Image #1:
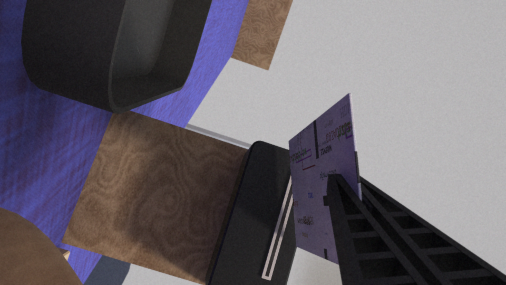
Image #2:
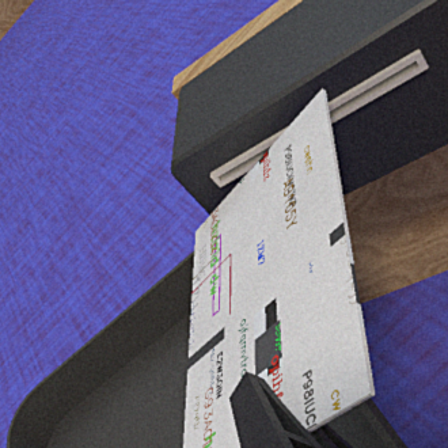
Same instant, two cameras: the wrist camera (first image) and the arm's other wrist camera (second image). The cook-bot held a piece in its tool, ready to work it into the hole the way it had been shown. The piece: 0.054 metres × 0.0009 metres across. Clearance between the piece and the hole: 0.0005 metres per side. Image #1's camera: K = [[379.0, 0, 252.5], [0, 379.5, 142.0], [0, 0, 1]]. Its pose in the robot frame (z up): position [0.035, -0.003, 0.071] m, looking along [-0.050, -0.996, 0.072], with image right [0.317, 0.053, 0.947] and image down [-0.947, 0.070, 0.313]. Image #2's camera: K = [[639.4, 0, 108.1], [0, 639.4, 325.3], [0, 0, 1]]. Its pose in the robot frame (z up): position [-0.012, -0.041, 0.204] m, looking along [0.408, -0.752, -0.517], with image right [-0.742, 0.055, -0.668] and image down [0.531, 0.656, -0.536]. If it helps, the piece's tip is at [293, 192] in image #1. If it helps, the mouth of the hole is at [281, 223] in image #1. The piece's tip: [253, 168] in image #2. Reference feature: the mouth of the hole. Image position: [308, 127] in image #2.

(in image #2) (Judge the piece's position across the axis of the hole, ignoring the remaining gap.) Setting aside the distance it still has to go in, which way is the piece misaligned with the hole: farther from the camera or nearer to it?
Farther
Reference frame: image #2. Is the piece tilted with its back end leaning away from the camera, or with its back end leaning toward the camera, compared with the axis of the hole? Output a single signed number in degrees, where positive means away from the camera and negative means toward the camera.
+0.3
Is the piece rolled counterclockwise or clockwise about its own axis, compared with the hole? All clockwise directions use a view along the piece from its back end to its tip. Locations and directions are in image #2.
Counterclockwise
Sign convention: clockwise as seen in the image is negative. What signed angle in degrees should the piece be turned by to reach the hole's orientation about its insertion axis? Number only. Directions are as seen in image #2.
-20.5
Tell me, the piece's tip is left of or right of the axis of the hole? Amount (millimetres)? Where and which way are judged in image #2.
14.6 mm left
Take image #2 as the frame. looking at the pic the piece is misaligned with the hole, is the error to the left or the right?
to the left
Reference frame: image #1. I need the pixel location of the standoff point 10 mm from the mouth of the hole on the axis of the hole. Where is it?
[286, 223]
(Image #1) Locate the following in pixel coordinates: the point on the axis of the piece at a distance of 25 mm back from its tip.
[305, 190]
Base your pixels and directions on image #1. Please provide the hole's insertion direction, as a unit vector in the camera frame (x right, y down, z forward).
[-0.13, 0.17, 0.98]
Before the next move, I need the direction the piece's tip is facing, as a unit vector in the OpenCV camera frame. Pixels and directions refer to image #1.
[-0.12, 0.17, 0.98]
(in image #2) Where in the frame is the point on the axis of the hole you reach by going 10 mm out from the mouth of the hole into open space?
[311, 150]
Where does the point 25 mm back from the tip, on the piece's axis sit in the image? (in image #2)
[255, 232]
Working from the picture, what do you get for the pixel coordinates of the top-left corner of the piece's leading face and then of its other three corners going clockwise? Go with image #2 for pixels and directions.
[318, 92], [321, 94], [201, 229], [198, 228]
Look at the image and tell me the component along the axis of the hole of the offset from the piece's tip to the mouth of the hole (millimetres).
4.4
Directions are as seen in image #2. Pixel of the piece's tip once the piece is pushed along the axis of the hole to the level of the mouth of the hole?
[253, 158]
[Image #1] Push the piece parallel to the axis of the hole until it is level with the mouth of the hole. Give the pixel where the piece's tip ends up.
[291, 192]
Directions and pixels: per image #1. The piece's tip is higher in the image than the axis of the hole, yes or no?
Yes
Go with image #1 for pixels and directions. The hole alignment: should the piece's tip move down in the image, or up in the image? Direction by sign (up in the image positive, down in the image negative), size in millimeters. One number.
-15.5
